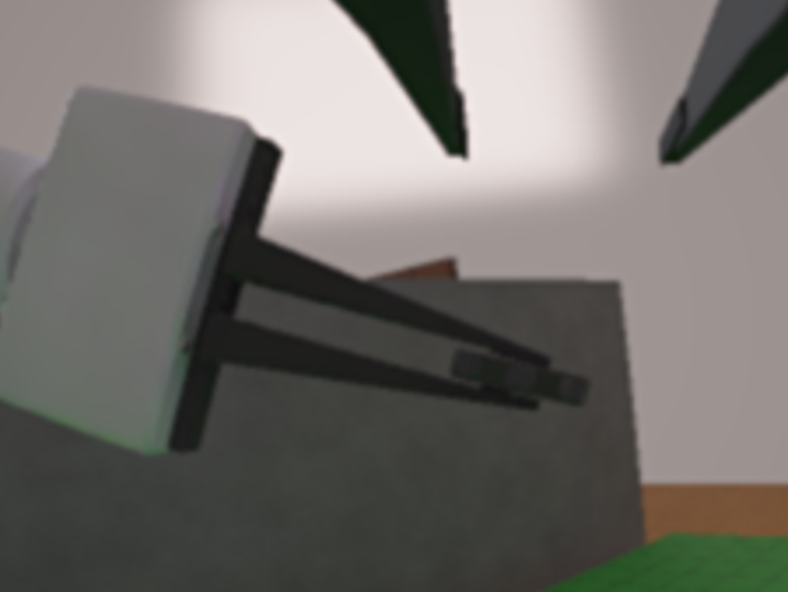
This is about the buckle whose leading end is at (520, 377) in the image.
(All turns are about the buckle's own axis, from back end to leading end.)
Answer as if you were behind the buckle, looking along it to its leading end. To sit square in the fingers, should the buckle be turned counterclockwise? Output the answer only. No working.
yes

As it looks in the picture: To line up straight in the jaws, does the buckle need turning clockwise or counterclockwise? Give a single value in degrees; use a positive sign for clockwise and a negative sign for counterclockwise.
2.1
